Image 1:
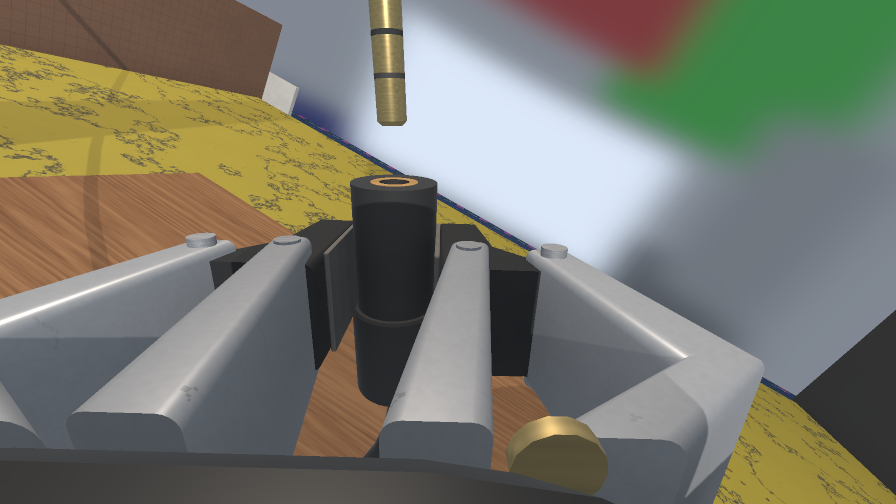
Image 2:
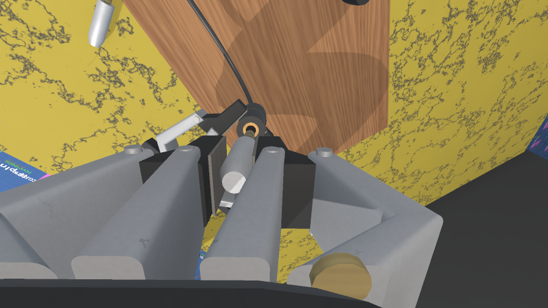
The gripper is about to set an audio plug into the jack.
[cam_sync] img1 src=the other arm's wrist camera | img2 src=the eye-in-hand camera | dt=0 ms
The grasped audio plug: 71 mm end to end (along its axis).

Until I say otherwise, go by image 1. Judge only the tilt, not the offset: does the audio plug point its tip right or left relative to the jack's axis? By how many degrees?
2° right
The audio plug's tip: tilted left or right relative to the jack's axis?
Right
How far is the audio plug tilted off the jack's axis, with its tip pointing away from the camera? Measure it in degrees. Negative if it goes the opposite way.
-1
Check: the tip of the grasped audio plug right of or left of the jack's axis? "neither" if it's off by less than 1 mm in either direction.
neither
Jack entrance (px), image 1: (394, 181)
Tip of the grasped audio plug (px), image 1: (392, 125)
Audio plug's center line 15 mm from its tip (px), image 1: (387, 45)
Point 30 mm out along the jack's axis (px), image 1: (391, 28)
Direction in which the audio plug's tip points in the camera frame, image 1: [0.01, 0.93, 0.38]
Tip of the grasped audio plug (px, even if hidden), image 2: (249, 134)
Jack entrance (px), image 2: (250, 130)
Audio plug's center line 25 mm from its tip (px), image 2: (246, 145)
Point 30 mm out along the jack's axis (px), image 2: (248, 143)
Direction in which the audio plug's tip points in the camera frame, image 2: [-0.01, -0.33, 0.94]
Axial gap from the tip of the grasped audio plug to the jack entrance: 12 mm
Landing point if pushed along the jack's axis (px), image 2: (250, 130)
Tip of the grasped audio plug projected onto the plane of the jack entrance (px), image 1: (393, 181)
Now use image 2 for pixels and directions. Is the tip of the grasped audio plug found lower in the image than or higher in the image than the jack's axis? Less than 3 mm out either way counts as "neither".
neither
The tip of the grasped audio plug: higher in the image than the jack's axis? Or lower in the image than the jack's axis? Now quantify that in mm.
0 mm
